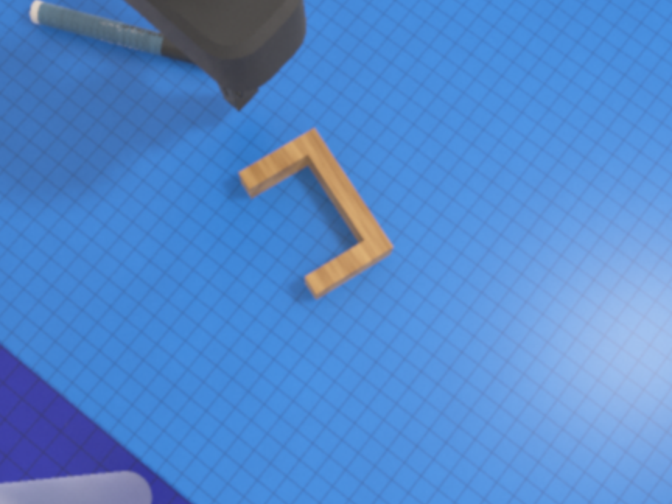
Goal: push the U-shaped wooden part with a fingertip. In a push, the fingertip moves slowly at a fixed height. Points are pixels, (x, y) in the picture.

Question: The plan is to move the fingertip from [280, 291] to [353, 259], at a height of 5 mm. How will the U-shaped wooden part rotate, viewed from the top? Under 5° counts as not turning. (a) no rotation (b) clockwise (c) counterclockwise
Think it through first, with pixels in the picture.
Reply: In the picture, it goes mostly right.
The center of mass is at [326, 207].
The push's line passes below the center of mass.
Pushing right, below the center of mass, turns it counterclockwise.
Answer: c
